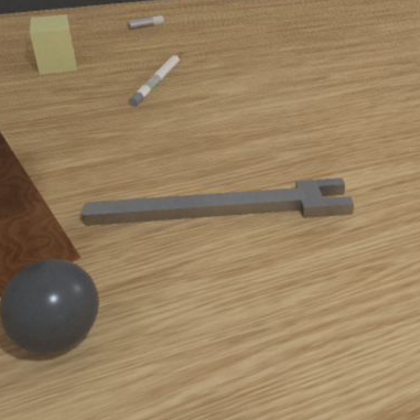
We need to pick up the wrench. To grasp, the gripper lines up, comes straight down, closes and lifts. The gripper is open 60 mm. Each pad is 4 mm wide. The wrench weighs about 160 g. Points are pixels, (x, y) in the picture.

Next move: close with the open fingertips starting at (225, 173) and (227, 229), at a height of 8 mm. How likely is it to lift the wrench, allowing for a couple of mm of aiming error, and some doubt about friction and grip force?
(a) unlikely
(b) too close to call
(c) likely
b
